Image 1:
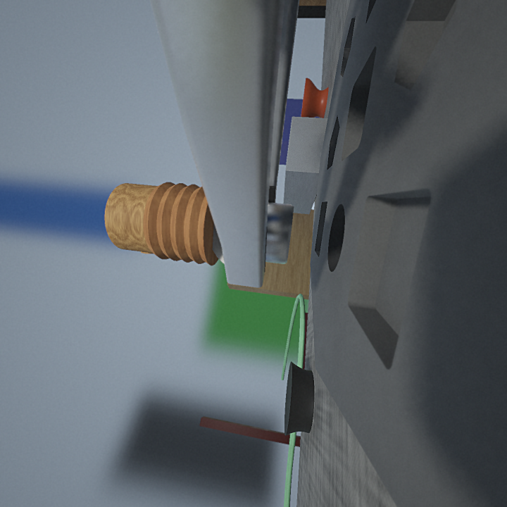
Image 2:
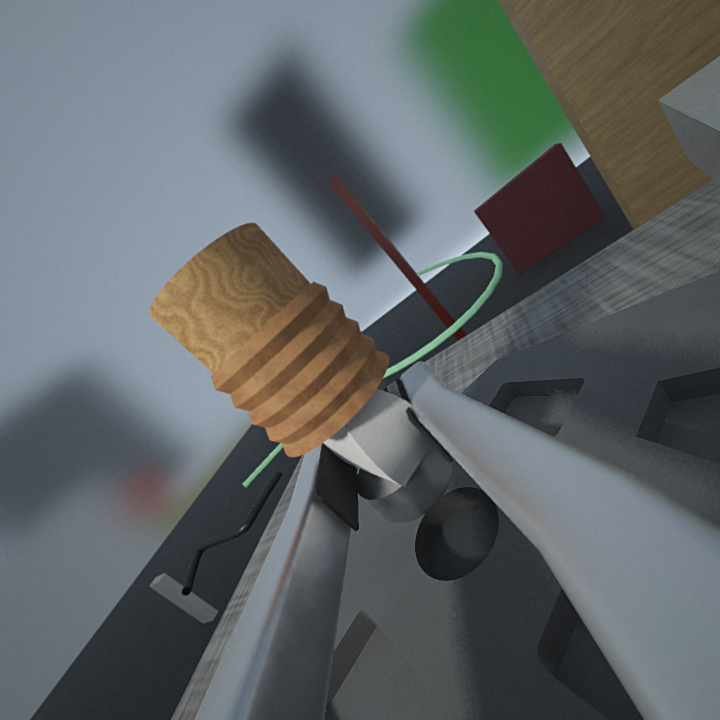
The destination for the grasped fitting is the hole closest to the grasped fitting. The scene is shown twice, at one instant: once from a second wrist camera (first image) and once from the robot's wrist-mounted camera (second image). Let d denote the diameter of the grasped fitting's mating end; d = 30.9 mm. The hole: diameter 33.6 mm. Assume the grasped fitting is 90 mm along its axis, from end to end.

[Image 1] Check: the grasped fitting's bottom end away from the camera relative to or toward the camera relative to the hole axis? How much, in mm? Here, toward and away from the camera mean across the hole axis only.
away, 2.7 mm

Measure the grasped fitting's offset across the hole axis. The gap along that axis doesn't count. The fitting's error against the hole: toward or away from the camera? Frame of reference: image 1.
Away
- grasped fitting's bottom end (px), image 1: [290, 234]
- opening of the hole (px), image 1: [335, 238]
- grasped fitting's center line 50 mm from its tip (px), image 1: [197, 224]
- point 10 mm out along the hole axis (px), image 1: [314, 236]
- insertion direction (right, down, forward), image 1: [0.99, 0.12, -0.12]
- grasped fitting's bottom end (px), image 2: [415, 481]
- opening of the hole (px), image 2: [454, 529]
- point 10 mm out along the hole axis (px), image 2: [436, 511]
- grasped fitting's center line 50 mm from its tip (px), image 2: [311, 376]
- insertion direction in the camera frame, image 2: [0.66, 0.71, 0.24]
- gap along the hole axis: 22.2 mm
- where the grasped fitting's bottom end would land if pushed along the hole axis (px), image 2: [455, 521]
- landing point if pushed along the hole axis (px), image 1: [334, 239]

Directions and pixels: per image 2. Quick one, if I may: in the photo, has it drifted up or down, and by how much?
Up, 2.3 mm

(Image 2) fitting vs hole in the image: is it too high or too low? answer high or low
high
